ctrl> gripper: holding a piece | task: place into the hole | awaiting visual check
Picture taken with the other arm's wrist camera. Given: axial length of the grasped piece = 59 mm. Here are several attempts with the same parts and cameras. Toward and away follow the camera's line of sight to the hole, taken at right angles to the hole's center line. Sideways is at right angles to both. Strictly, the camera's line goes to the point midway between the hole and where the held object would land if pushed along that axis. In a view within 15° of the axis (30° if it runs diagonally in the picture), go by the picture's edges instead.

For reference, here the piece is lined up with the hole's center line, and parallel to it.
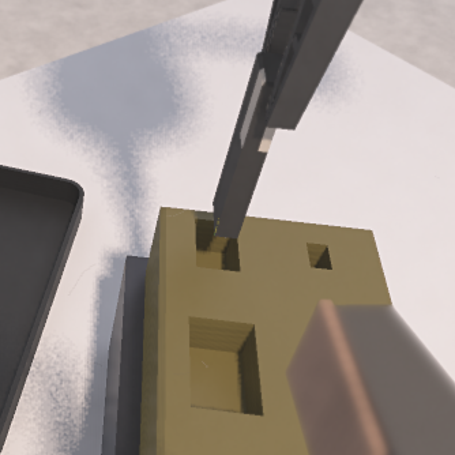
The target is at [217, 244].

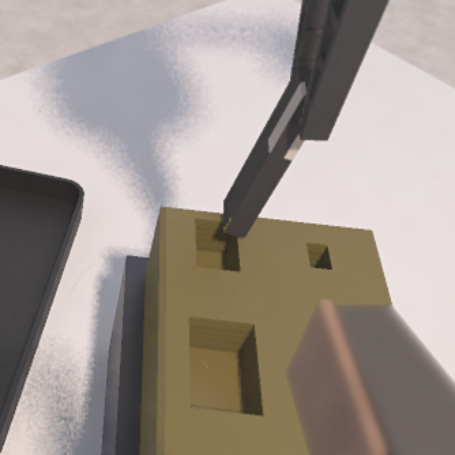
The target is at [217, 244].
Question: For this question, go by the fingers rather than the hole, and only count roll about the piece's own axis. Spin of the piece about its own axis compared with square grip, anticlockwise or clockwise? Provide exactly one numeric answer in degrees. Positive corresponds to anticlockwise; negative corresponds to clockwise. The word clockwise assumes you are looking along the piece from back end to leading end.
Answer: -2
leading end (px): [232, 220]

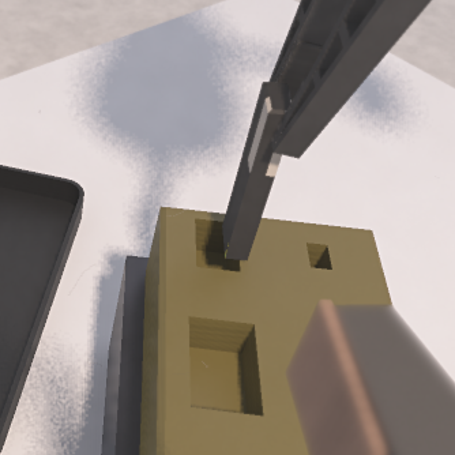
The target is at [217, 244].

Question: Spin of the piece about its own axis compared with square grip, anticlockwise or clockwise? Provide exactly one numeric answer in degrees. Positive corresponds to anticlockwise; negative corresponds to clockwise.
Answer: 0

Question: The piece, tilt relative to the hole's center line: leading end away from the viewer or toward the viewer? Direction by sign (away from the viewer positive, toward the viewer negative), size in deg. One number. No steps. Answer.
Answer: -2
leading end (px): [234, 244]

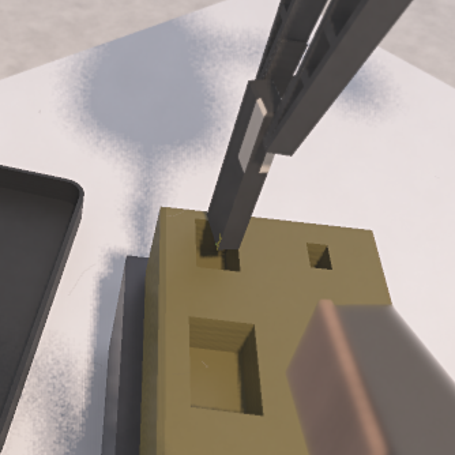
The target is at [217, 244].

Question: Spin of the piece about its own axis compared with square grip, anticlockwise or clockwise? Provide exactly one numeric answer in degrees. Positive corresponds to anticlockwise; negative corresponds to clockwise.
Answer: 8

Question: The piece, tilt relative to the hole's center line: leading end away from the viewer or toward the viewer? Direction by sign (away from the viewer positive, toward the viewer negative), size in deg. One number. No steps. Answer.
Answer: 3
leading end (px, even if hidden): [221, 233]

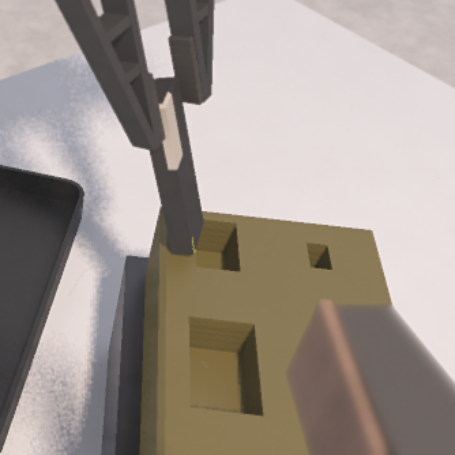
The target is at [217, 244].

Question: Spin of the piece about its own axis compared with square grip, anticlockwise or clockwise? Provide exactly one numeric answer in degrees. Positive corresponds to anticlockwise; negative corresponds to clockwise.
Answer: 22
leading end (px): [188, 240]
